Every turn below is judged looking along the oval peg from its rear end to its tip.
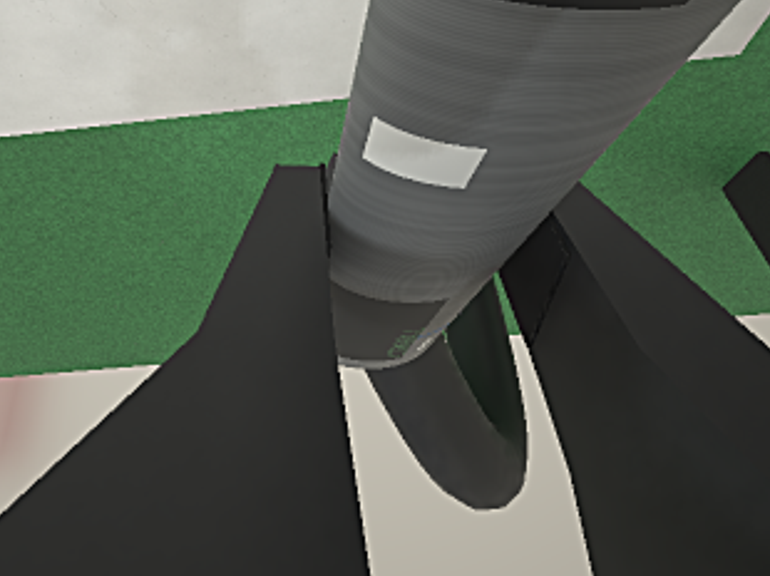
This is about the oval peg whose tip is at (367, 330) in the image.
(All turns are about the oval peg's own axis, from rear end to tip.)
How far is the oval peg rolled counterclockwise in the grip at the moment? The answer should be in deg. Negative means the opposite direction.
4
